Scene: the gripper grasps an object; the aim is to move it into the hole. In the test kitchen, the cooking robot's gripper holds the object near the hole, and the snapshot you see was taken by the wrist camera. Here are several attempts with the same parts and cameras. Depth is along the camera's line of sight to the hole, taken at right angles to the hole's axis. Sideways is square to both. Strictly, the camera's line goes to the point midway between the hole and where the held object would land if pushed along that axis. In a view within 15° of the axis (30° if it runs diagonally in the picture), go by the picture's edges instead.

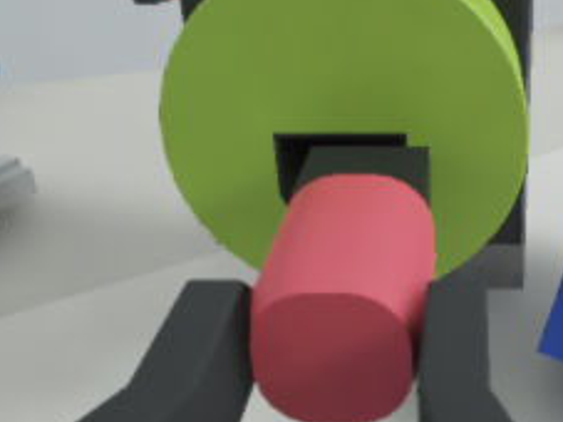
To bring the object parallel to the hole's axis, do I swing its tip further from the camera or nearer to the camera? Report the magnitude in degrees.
0 degrees
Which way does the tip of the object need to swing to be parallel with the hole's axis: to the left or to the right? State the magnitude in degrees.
0 degrees
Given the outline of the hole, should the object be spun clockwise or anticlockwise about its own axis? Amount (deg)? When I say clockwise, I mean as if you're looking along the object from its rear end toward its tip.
0 degrees
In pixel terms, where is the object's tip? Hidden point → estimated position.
(373, 189)
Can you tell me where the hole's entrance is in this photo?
(343, 184)
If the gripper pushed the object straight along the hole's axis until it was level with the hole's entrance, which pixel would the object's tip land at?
(374, 187)
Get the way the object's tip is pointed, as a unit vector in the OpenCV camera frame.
[0.00, -0.46, 0.89]

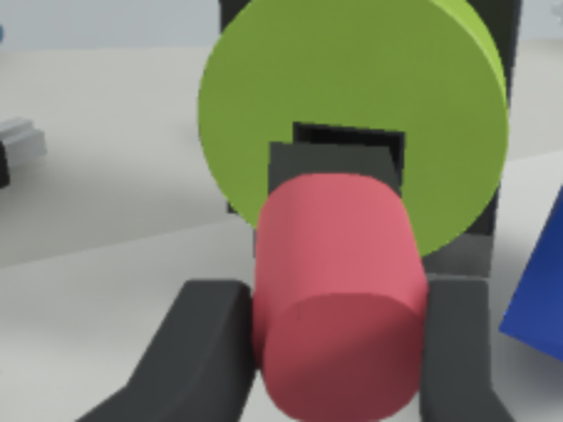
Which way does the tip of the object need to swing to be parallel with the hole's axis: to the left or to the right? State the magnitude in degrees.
right, 11 degrees
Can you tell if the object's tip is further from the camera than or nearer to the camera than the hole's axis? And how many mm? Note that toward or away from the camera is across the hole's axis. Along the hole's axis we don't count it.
nearer, 6 mm
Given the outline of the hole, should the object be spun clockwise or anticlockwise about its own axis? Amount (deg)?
anticlockwise, 2 degrees
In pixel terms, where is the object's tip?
(327, 187)
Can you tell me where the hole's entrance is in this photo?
(348, 170)
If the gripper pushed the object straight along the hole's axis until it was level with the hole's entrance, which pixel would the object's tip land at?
(347, 130)
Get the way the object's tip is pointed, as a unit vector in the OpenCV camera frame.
[-0.19, -0.47, 0.86]

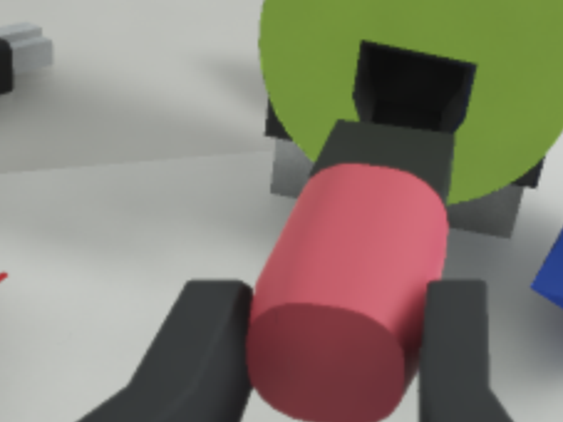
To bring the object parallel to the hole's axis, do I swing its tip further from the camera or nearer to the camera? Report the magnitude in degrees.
further, 6 degrees
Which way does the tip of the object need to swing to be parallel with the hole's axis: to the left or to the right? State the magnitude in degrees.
left, 4 degrees
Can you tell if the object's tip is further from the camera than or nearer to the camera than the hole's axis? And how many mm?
further, 3 mm
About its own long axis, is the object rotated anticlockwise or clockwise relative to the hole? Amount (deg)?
anticlockwise, 6 degrees
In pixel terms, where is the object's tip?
(394, 168)
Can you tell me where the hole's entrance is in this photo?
(410, 98)
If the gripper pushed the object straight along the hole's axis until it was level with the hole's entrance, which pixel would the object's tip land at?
(405, 115)
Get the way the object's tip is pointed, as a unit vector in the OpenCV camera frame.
[0.09, -0.55, 0.83]

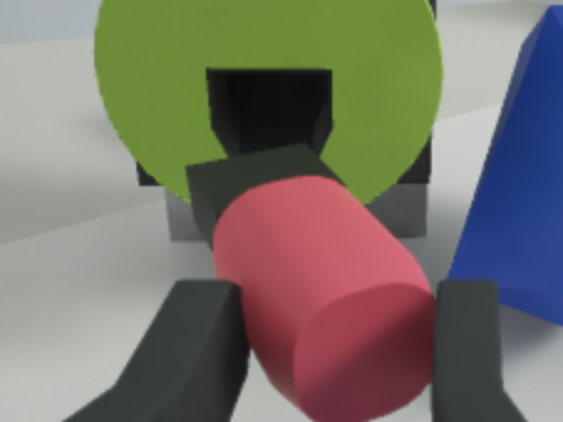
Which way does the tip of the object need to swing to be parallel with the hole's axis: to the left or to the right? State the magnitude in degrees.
right, 21 degrees
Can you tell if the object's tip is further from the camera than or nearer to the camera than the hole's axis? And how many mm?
further, 5 mm
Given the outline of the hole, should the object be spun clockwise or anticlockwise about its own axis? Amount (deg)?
clockwise, 3 degrees
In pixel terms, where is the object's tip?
(251, 198)
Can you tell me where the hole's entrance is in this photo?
(272, 118)
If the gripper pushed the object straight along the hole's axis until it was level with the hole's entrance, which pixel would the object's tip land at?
(262, 147)
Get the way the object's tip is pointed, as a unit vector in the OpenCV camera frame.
[-0.49, -0.42, 0.77]
